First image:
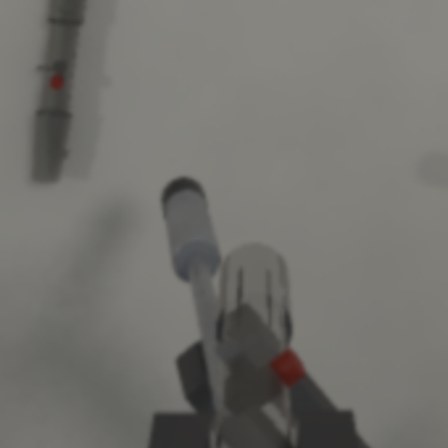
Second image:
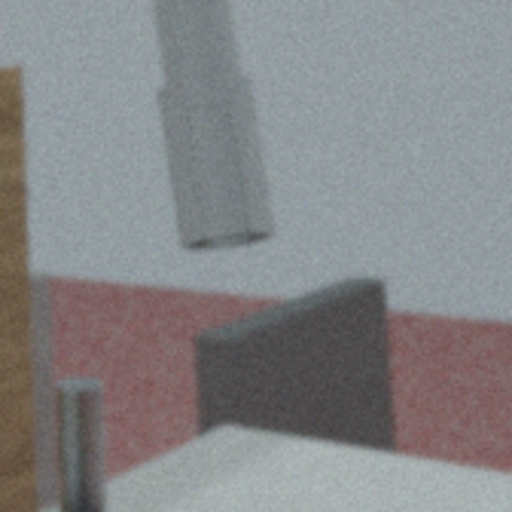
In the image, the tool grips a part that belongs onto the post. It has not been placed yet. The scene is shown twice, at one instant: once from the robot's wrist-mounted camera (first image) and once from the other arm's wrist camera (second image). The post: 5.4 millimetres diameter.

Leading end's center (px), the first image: (254, 276)
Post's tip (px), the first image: (227, 402)
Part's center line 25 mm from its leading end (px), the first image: (254, 341)
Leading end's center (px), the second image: (228, 241)
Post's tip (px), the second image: (79, 383)
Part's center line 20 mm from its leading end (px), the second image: (205, 90)
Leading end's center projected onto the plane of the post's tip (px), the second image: (231, 329)
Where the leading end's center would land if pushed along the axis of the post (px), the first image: (246, 251)
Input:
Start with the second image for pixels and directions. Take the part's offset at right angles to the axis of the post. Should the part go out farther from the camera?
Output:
No
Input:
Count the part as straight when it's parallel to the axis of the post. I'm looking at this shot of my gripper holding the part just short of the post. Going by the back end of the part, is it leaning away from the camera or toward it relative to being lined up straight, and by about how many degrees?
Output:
Away from the camera, 5°
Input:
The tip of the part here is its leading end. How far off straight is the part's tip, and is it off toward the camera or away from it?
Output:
5°, toward the camera
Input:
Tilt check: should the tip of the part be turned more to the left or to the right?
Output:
left
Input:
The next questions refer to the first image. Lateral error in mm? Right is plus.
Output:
10.8 mm
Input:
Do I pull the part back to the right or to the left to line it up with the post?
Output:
left
